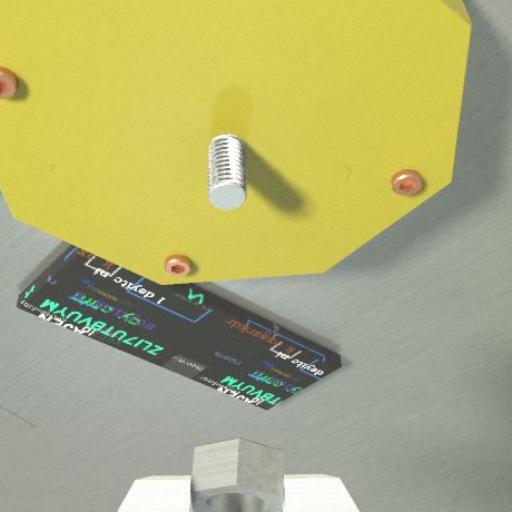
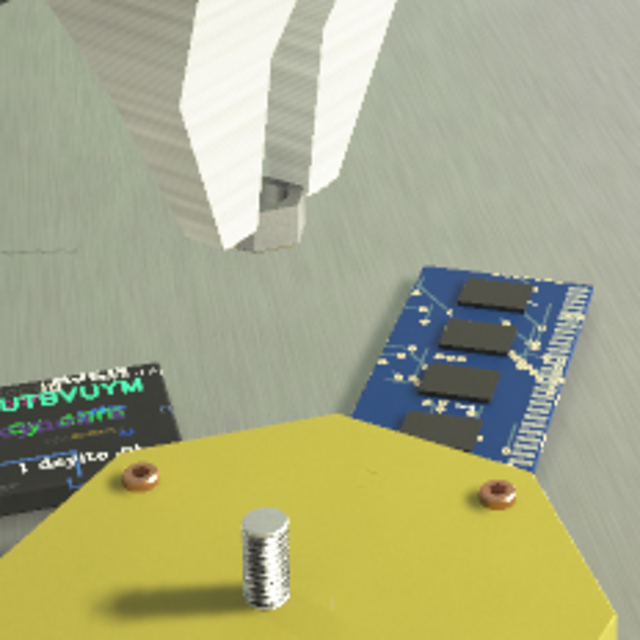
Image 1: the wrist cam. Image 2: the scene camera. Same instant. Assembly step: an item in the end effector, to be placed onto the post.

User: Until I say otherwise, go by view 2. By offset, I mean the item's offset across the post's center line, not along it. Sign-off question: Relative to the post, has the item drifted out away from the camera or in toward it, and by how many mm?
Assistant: In toward the camera, 1.9 mm

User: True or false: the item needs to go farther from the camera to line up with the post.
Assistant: True

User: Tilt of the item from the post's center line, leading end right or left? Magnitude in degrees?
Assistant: Left, 1°

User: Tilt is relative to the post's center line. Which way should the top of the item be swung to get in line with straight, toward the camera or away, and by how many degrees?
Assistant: Toward the camera, 5°

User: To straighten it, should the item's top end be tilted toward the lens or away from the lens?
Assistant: Toward the lens, 5 degrees.
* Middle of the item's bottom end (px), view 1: (239, 457)
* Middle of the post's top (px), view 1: (227, 197)
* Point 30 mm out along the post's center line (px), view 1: (227, 376)
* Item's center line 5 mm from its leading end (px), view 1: (236, 503)
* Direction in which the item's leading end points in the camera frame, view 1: [0.06, -0.74, 0.67]
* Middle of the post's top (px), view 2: (264, 520)
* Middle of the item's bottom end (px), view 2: (260, 235)
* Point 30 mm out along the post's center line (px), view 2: (260, 308)
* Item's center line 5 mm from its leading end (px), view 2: (260, 195)
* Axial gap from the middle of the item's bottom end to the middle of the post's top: 0.0408 m
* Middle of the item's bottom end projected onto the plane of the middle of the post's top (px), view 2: (266, 530)
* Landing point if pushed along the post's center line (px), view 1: (235, 191)

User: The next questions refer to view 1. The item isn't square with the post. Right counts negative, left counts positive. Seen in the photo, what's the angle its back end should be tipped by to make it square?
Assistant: -4°

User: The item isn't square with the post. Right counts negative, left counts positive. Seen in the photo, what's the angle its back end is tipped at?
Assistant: 4°
